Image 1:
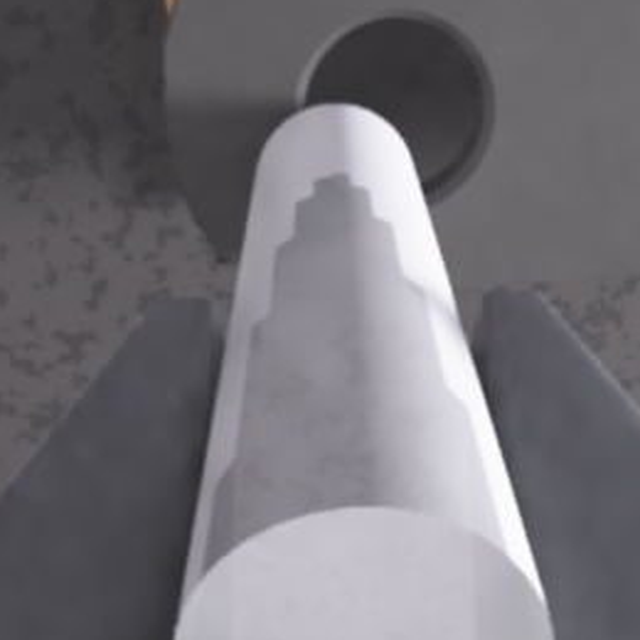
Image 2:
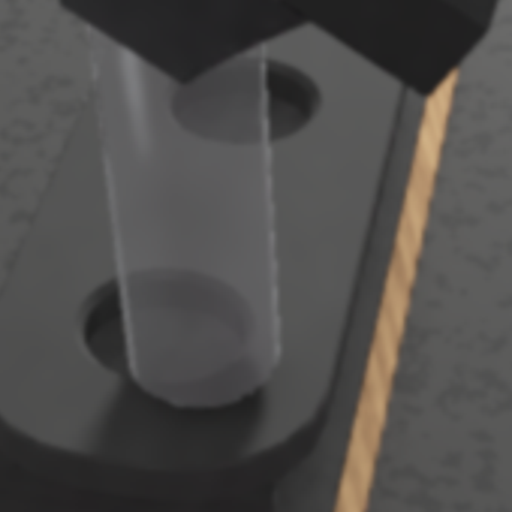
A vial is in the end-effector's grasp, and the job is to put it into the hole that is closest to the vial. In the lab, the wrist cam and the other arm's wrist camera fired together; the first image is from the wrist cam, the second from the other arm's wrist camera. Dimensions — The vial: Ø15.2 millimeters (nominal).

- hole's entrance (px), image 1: (394, 117)
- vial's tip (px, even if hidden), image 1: (334, 184)
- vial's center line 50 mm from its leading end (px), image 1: (349, 422)
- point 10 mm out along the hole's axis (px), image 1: (402, 153)
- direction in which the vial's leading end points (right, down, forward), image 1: [-0.02, -0.53, 0.84]
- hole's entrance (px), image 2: (164, 324)
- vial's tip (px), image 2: (204, 363)
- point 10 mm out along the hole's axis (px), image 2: (165, 247)
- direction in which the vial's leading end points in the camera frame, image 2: [0.13, 0.71, 0.69]
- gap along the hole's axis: 0.8 mm
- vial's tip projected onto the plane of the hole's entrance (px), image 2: (204, 369)
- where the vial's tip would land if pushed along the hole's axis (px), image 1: (334, 181)
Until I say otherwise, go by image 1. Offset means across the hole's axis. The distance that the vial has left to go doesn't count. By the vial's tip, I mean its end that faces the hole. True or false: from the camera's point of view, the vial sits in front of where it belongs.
False
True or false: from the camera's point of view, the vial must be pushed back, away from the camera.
False
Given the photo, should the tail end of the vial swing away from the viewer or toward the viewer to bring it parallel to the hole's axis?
away
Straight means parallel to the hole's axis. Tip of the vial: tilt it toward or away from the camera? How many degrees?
Toward, 5°
